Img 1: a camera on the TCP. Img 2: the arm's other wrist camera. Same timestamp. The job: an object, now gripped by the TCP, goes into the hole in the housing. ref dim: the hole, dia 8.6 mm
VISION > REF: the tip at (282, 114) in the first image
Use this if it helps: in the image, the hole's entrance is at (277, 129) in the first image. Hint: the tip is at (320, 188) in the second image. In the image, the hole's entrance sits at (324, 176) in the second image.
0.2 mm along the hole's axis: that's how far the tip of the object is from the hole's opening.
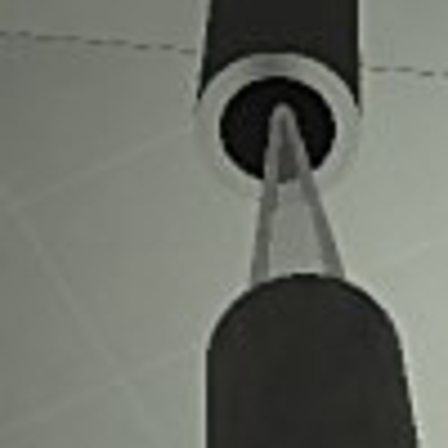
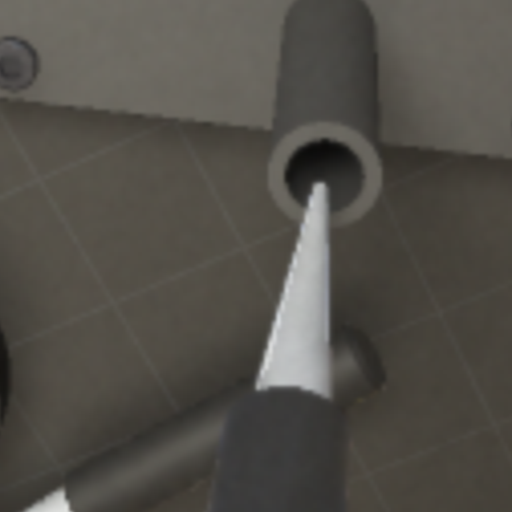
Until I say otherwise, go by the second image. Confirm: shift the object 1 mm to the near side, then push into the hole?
No. Swing the object's rear end 2.7° right and 4.9° to the near side, pivoting on its tip. Then make that move, and slide it straight in.
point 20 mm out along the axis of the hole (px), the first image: (271, 249)
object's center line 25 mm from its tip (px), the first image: (293, 236)
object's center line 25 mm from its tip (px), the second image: (304, 312)
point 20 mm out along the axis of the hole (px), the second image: (322, 257)
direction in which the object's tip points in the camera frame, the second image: [0.03, -0.57, 0.82]
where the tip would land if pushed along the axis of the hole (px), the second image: (321, 187)
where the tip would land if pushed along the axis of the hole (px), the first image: (282, 113)
